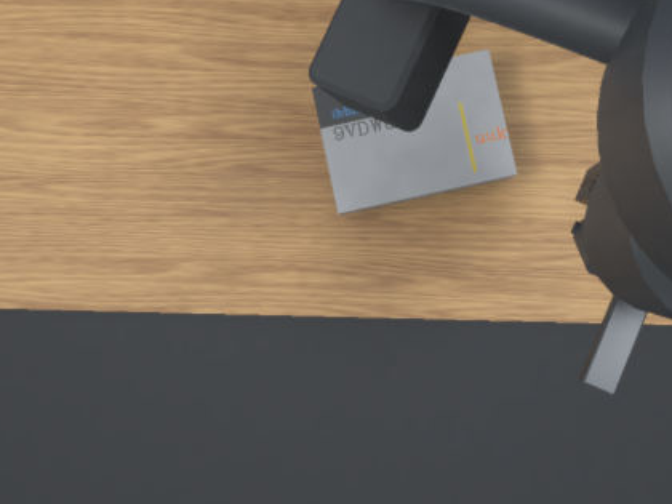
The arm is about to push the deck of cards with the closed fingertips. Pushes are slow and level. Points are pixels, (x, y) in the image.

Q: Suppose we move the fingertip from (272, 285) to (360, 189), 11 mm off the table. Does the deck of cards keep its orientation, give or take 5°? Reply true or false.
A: true
